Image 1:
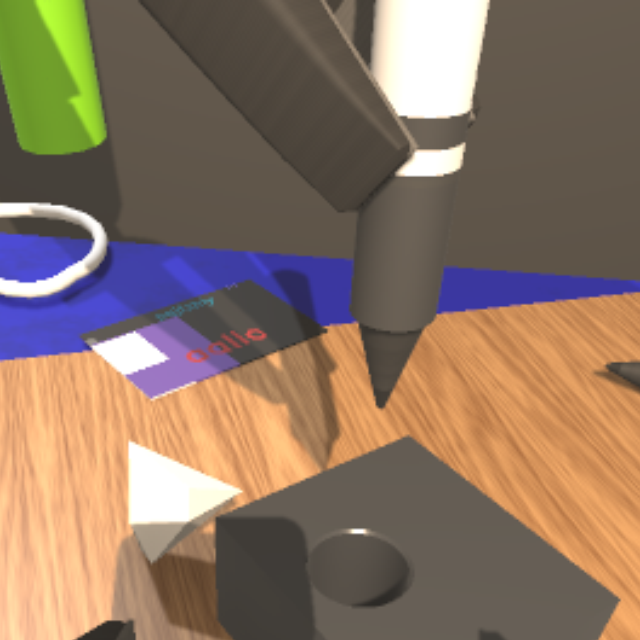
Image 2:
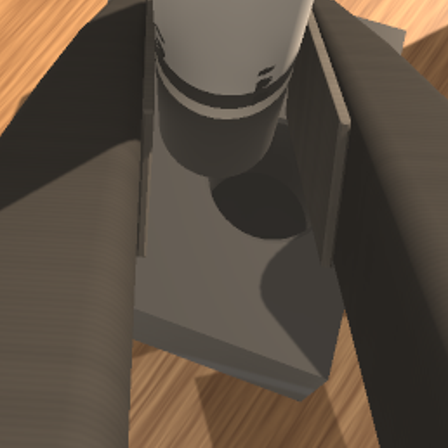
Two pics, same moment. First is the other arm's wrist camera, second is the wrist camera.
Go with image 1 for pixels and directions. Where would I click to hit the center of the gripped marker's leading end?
(380, 406)
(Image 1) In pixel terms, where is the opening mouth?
(358, 566)
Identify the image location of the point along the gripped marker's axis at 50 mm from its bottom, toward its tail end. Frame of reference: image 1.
(414, 141)
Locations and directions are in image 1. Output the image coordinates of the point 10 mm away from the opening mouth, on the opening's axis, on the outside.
(364, 534)
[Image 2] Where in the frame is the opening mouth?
(269, 177)
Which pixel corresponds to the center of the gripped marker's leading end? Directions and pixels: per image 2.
(211, 160)
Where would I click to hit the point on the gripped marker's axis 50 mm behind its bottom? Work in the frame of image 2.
(225, 43)
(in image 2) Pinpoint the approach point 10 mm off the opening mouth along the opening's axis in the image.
(274, 161)
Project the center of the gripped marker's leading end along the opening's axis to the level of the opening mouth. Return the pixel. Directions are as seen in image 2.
(203, 215)
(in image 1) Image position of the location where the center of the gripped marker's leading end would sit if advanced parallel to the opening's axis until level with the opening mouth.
(361, 522)
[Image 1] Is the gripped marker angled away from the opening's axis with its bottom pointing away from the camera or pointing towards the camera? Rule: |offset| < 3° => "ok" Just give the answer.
ok
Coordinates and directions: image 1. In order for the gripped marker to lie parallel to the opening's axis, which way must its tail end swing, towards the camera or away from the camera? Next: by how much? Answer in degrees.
Towards, 2°
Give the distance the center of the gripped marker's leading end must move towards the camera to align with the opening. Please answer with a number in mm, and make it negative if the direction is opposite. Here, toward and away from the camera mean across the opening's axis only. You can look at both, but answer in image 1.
+14.9
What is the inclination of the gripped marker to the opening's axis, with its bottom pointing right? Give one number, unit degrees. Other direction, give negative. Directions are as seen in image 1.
+2
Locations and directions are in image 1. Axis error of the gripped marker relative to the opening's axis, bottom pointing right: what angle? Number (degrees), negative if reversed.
+2
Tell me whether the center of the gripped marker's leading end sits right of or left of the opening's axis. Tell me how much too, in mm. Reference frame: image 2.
Left, 10.4 mm
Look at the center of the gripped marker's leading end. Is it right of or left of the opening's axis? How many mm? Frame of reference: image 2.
Left, 10.4 mm
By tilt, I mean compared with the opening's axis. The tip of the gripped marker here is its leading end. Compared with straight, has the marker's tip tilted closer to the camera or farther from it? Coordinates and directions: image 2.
Farther from the camera.
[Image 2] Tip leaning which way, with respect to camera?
Away from the camera.
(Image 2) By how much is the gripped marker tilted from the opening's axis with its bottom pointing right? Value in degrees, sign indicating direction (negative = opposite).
0
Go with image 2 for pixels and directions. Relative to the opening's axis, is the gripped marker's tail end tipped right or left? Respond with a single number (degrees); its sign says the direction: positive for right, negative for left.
0
